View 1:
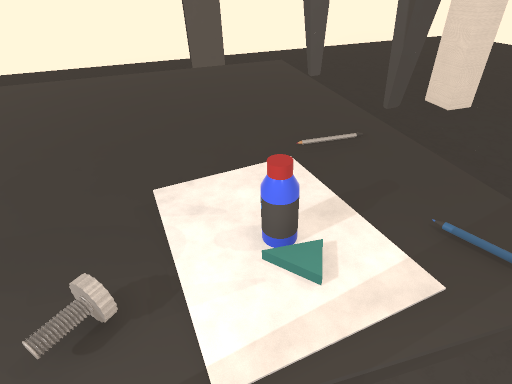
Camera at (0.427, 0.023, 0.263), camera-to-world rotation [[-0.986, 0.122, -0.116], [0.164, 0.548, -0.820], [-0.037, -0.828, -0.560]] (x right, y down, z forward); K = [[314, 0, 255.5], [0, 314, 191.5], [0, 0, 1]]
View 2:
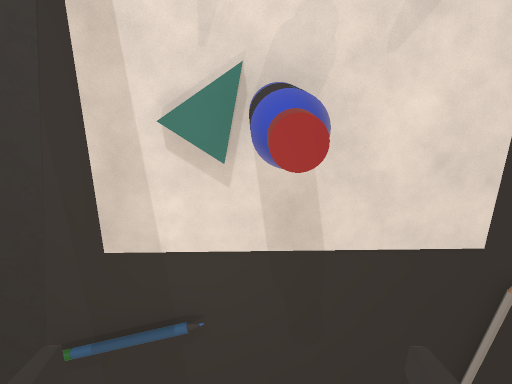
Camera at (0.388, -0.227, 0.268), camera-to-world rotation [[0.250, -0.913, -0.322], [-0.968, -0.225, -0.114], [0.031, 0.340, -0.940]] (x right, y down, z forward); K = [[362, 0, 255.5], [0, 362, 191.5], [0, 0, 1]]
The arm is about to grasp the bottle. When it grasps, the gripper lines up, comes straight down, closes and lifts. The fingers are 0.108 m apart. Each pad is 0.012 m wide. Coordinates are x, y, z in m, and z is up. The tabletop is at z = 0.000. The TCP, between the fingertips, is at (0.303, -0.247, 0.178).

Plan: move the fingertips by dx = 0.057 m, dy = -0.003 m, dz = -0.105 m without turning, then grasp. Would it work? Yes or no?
Yes
